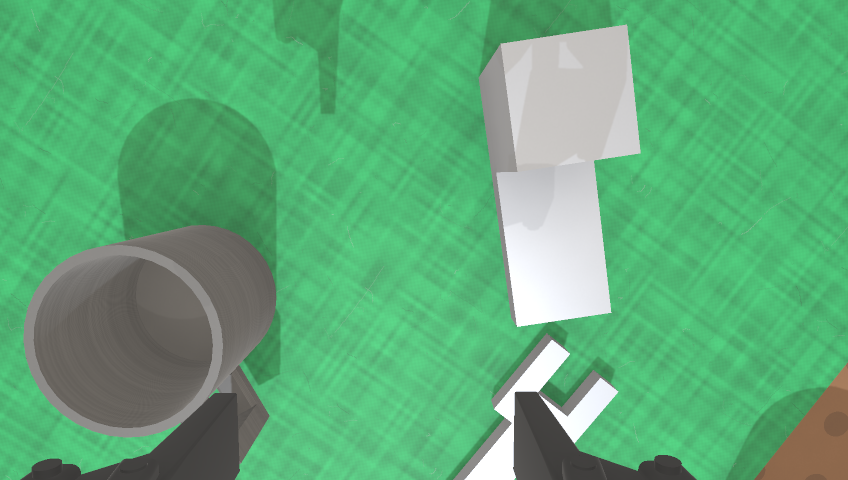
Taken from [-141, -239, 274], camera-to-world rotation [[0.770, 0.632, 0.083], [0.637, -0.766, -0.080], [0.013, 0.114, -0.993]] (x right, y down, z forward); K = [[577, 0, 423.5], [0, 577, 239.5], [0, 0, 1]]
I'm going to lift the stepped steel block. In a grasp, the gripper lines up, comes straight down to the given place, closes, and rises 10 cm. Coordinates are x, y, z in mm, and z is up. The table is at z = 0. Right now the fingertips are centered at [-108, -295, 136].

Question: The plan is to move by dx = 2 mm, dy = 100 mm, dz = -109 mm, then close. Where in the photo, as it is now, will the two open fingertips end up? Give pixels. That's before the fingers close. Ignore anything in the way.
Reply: [464, 146] and [626, 147]

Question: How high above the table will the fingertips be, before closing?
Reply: 27 mm

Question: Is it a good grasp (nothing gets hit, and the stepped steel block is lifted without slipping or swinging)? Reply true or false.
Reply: true

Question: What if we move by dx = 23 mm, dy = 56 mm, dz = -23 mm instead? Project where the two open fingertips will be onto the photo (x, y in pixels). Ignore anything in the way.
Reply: [447, 300] and [687, 299]

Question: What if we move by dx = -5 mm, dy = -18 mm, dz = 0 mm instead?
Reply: [177, 473] and [451, 471]

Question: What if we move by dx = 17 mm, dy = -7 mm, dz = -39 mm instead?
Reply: [303, 425] and [518, 424]

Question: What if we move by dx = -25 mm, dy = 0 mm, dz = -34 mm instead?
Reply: [209, 333] and [435, 332]

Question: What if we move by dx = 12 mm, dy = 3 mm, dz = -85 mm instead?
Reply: [332, 351] and [505, 351]

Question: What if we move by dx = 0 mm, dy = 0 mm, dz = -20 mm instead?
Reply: [259, 401] and [502, 400]

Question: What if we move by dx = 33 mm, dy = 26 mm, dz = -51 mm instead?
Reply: [410, 368] and [612, 367]

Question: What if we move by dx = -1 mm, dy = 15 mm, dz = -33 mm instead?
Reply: [299, 346] and [526, 345]
